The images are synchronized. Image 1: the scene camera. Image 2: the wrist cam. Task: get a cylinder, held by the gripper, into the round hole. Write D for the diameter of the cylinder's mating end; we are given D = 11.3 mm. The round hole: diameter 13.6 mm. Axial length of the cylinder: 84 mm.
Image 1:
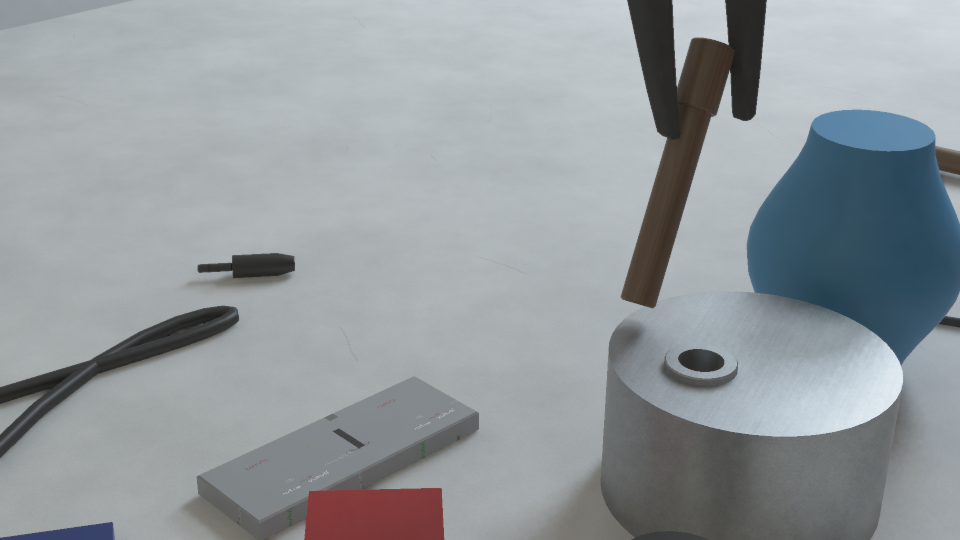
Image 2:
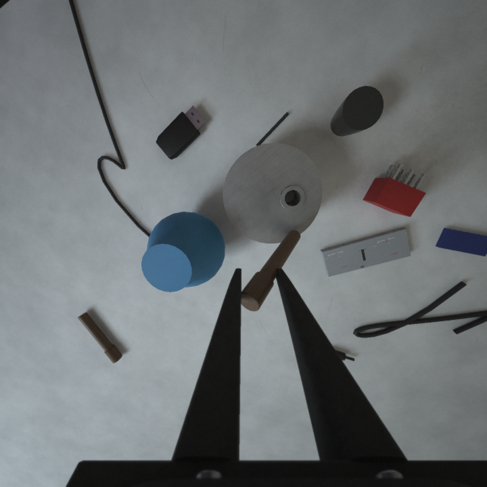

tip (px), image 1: [637, 303]
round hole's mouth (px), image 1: [701, 360]
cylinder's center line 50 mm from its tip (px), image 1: [682, 149]
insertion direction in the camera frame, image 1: [-0.01, 0.90, 0.44]
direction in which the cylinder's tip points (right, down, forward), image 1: [-0.28, 0.96, -0.01]
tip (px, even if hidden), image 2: [294, 235]
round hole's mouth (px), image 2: [292, 198]
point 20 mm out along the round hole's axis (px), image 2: [296, 200]
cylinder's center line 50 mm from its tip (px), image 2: [271, 268]
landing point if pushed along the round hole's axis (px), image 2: [293, 234]
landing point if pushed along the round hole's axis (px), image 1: [636, 315]

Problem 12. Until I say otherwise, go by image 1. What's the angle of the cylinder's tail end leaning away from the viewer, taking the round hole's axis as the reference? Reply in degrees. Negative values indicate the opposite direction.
28

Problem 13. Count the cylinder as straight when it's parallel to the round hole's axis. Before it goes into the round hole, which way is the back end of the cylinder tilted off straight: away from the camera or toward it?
The back end is tilted 28° away from the camera.

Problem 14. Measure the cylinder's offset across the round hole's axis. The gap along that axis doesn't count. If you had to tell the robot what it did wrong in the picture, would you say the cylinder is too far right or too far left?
I'd say it's too far left.

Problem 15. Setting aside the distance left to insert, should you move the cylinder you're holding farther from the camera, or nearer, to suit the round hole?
Nearer

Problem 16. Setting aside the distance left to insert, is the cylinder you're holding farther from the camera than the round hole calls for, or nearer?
Farther

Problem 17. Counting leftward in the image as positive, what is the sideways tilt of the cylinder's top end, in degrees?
-11°

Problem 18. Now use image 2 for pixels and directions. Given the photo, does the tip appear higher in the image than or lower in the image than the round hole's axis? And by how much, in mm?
lower, 31.8 mm

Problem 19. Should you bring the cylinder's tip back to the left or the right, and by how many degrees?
The left, 25°

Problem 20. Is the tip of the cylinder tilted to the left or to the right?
The tip is tilted to the right.
